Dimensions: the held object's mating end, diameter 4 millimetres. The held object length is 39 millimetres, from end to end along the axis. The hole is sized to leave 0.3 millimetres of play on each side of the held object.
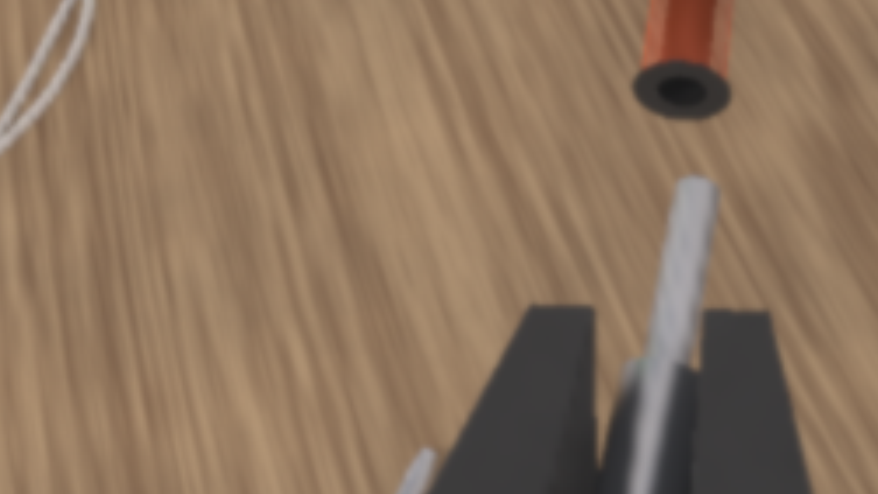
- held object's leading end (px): [699, 184]
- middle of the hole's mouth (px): [681, 91]
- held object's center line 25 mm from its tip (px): [648, 460]
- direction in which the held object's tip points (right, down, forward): [0.15, -0.80, 0.58]
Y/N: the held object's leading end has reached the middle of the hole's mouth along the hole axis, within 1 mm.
no
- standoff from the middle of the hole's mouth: 11.2 mm
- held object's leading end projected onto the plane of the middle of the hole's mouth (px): [709, 78]
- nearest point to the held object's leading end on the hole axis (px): [669, 195]
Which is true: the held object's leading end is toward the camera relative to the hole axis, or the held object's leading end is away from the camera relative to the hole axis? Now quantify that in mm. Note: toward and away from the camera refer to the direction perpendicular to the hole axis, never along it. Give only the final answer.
toward, 2.3 mm
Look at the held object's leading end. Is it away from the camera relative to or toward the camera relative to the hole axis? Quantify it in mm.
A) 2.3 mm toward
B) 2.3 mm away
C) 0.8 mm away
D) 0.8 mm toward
A
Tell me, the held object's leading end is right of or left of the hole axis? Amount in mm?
right, 2.4 mm
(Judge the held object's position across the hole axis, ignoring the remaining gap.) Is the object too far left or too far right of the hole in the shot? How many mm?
Right, 2.4 mm
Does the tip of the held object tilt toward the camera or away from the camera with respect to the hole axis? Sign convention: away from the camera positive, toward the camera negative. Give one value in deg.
-1
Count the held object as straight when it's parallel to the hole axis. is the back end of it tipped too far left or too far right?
left
